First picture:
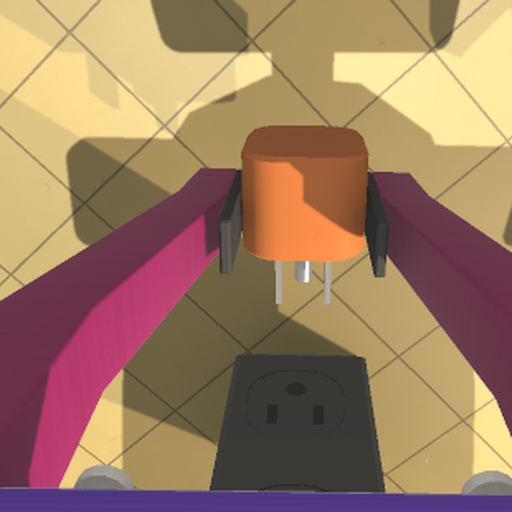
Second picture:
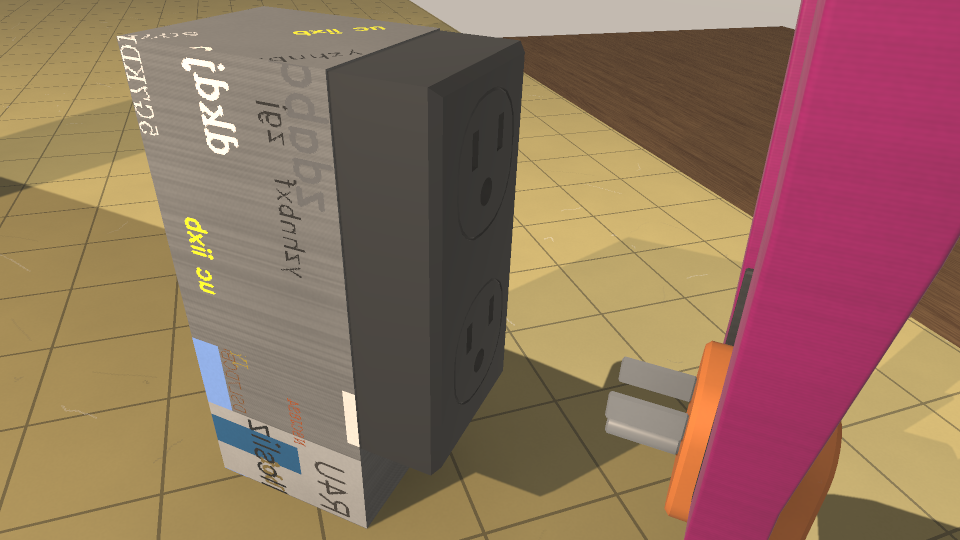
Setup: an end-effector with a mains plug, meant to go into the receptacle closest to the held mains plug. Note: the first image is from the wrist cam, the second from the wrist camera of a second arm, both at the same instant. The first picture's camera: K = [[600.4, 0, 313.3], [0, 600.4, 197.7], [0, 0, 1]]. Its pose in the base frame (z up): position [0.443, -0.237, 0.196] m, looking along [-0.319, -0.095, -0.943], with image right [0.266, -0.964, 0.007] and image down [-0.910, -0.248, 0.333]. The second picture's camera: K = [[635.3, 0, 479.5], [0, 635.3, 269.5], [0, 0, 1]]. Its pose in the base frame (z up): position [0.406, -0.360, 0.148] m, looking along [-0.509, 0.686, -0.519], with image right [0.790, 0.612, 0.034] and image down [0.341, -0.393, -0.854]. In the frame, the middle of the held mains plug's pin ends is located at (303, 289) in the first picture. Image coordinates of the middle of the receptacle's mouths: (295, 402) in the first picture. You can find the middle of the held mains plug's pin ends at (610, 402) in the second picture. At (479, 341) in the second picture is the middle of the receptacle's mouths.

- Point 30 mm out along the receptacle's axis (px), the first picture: (297, 309)
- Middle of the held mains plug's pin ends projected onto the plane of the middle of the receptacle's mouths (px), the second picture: (476, 361)
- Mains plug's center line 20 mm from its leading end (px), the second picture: (702, 430)
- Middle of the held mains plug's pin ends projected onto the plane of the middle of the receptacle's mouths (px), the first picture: (300, 391)
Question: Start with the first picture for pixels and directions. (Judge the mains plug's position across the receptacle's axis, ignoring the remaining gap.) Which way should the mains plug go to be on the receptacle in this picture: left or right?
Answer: left
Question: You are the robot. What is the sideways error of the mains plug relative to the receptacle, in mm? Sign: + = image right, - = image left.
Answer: +1.4 mm
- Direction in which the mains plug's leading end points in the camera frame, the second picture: [-0.92, -0.23, 0.32]
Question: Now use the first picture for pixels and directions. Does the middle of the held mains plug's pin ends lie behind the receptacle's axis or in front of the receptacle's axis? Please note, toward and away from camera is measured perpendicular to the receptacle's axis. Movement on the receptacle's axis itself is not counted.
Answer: Behind
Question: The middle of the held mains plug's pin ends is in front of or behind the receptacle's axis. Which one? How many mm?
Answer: 5.0 mm behind
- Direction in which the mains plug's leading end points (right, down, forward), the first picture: [-0.02, 0.94, 0.33]
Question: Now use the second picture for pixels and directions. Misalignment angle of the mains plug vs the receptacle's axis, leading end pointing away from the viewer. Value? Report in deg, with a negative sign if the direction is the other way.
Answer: 0
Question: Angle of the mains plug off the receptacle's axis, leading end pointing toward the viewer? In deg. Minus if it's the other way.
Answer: 0
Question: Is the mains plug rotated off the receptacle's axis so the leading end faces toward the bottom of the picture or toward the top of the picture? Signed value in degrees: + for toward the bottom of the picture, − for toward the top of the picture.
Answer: 0
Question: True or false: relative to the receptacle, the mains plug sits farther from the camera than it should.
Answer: True
